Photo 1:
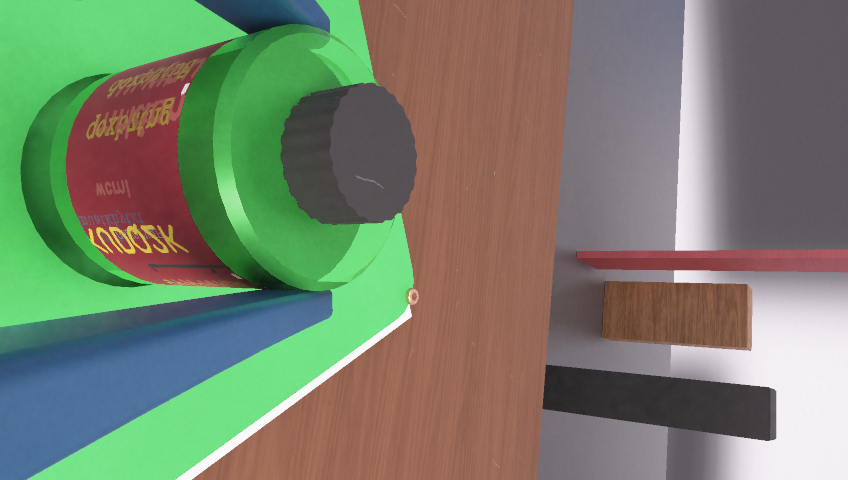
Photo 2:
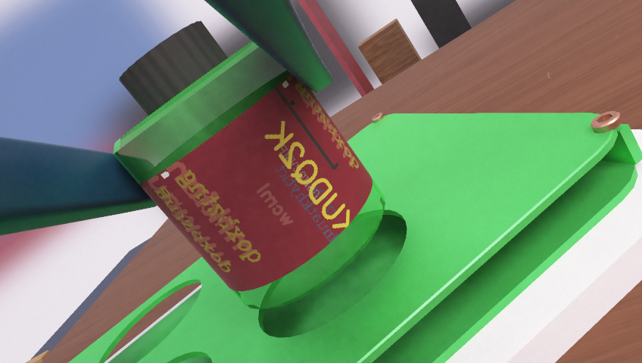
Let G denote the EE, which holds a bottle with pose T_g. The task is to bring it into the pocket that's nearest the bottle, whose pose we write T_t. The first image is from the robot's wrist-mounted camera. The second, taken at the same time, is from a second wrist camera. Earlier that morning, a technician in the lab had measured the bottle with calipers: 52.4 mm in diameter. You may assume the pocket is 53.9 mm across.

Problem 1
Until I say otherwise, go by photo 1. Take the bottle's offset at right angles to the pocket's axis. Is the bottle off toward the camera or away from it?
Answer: away
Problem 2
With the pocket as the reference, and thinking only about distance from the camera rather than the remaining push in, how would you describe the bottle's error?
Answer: Further from the camera than the target
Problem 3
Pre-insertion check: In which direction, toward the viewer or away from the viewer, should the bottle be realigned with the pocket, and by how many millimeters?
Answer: Toward the viewer, 0.7 mm
